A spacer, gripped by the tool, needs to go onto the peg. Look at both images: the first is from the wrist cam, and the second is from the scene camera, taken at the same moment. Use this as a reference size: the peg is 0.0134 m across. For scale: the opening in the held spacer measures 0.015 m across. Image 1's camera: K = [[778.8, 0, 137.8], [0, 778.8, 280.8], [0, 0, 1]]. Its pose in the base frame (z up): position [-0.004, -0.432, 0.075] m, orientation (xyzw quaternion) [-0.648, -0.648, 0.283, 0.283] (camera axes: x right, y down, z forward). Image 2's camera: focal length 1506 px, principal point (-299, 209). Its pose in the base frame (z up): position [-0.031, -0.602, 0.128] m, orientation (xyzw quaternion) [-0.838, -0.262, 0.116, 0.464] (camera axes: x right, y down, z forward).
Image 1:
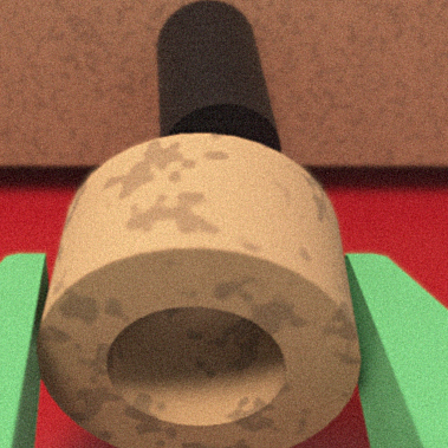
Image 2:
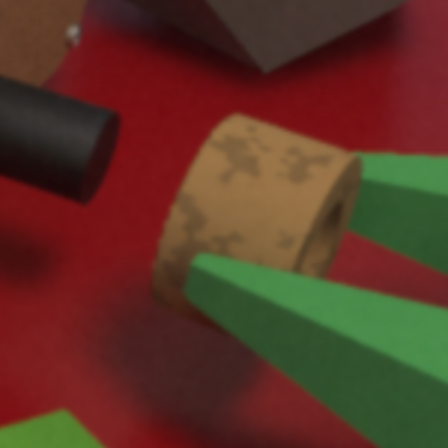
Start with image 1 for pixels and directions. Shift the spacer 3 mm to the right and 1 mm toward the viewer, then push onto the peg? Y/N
No. Swing the spacer's back end 5° to the right, pivoting on its leading end. Then make that move, and slide it straight on.
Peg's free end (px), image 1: (220, 157)
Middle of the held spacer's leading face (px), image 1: (199, 249)
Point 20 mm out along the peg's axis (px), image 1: (237, 278)
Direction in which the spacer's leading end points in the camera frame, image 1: [0.08, -0.67, 0.73]
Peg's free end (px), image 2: (100, 158)
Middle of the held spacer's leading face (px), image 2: (197, 211)
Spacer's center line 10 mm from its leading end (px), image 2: (272, 239)
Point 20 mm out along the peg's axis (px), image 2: (247, 207)
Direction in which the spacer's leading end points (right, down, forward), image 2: [-0.79, -0.36, 0.50]
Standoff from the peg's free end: 15 mm
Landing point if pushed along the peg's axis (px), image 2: (91, 175)
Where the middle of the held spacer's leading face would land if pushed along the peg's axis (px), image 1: (192, 165)
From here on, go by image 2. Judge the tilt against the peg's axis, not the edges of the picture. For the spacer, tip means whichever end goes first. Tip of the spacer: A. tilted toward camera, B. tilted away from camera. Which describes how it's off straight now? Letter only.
B
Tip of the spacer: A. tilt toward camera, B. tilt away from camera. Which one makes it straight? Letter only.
A
